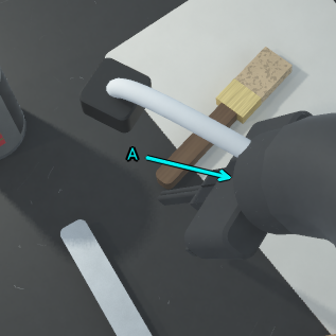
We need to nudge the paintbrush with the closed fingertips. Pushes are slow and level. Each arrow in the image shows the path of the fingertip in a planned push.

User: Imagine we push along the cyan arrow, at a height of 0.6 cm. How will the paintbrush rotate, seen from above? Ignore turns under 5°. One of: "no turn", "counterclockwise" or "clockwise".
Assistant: counterclockwise
